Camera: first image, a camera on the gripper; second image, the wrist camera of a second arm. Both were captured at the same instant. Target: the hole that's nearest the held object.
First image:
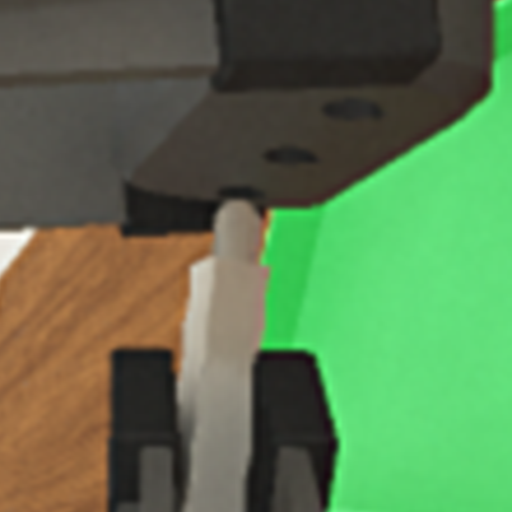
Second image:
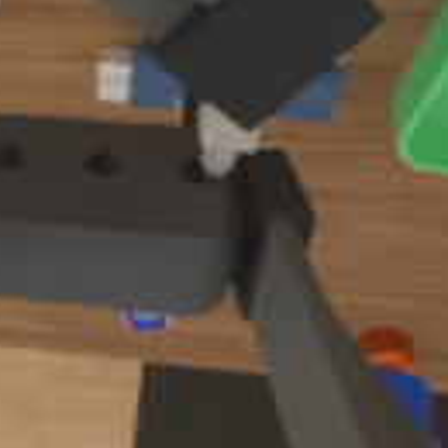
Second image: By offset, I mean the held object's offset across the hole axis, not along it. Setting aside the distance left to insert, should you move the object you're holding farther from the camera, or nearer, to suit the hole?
Nearer

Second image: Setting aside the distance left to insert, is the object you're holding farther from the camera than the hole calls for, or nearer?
Farther

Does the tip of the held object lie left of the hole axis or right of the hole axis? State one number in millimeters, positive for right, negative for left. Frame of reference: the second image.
+2.6

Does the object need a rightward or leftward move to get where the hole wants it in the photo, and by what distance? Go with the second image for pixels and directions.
Leftward, 2.6 mm
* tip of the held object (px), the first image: (237, 203)
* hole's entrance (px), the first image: (240, 193)
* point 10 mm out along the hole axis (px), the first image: (236, 271)
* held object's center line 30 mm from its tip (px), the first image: (211, 435)
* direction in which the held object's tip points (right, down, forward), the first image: [0.11, -0.99, 0.06]
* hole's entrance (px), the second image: (197, 172)
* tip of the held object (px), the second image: (215, 168)
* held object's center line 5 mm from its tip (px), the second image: (222, 146)
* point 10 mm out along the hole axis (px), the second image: (206, 124)
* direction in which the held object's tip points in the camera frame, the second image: [-0.05, 0.71, 0.71]
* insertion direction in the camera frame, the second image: [0.01, 0.74, 0.67]
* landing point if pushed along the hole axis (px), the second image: (214, 170)
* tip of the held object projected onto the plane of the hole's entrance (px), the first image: (237, 199)
